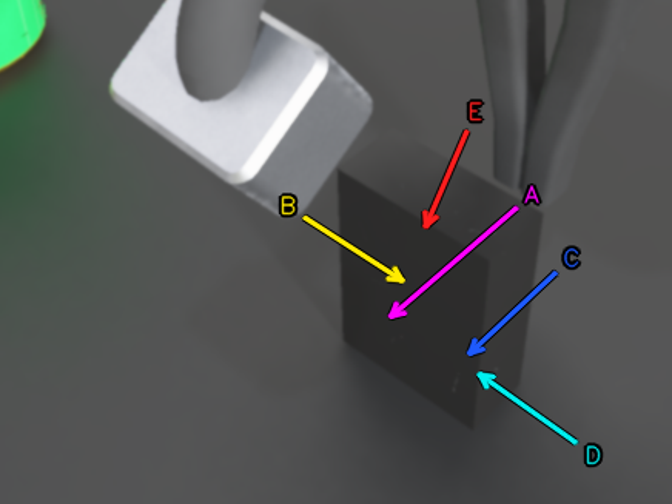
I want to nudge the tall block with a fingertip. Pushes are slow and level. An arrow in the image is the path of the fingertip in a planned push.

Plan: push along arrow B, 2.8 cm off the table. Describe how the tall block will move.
It slides along with almost no turn.
